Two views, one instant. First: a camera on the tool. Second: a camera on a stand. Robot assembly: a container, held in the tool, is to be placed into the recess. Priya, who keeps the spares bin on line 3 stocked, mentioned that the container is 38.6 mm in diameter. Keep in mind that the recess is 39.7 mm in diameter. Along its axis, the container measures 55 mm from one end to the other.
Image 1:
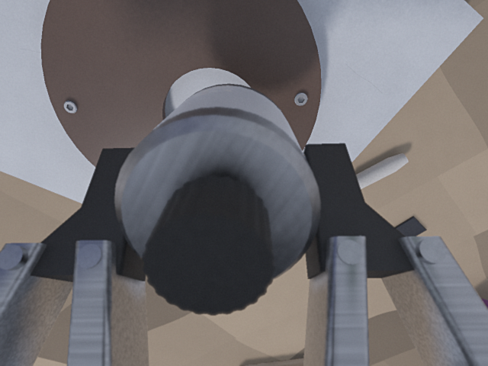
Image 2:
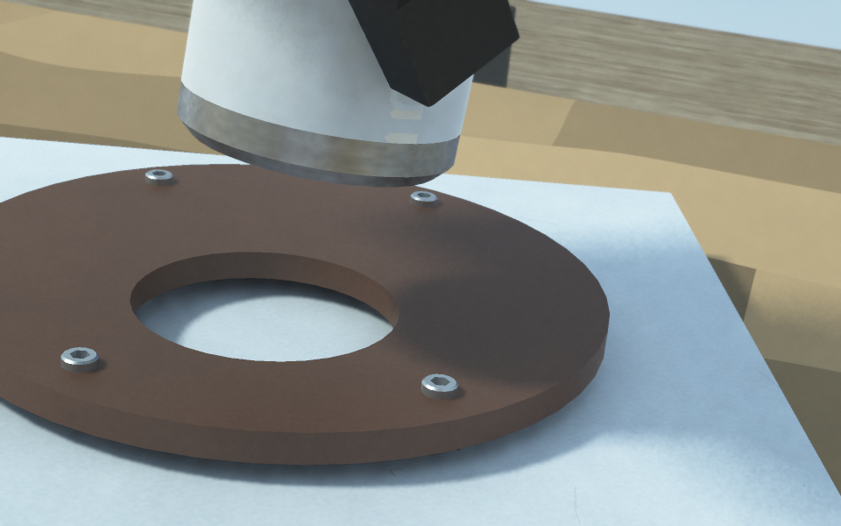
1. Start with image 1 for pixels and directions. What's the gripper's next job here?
Tilt the container's rear end 2.1° right and 7.1° away from the camera, pivoting on its leading end. Move the container 8 mm left and 3 mm away from the camera. Then guide it straight in.
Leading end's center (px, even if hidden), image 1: (230, 146)
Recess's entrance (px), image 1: (212, 120)
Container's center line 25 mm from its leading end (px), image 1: (224, 180)
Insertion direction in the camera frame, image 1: [0.01, -0.55, 0.83]
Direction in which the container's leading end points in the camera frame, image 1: [0.01, -0.44, 0.90]
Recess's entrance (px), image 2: (266, 302)
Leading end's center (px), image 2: (314, 147)
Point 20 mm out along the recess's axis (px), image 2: (274, 174)
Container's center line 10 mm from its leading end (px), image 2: (327, 77)
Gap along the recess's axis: 27 mm
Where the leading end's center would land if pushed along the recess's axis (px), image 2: (301, 322)
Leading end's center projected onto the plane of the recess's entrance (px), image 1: (233, 116)
